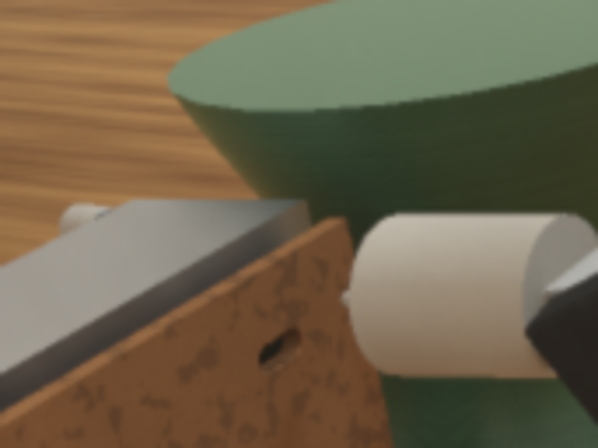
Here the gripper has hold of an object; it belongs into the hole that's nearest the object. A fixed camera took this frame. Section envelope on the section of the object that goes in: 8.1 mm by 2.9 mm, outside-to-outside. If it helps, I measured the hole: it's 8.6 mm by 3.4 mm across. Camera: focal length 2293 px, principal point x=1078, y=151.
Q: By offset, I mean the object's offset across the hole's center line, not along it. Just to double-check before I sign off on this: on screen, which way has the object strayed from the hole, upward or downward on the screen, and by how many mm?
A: Upward, 7 mm
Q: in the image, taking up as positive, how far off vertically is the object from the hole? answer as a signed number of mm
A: +7 mm
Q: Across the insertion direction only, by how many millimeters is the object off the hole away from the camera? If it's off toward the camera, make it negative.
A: +4 mm
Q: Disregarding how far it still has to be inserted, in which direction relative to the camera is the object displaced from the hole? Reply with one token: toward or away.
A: away
